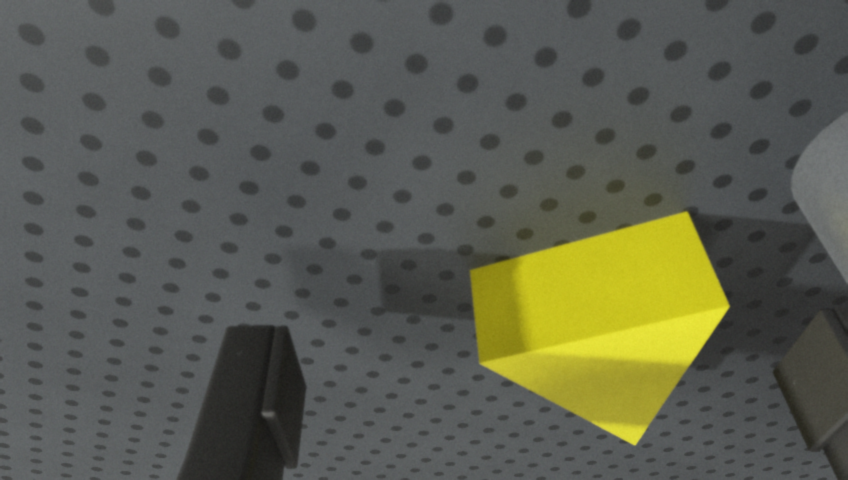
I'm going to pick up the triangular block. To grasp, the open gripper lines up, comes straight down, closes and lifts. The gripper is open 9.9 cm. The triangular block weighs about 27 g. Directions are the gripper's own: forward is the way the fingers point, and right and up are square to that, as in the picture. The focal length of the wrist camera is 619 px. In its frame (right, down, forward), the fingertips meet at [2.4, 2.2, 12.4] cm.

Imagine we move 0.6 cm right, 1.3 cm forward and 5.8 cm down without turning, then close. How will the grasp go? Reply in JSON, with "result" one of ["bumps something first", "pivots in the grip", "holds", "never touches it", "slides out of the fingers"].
{"result": "never touches it"}

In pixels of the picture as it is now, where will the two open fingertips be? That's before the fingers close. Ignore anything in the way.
[358, 426] and [707, 415]
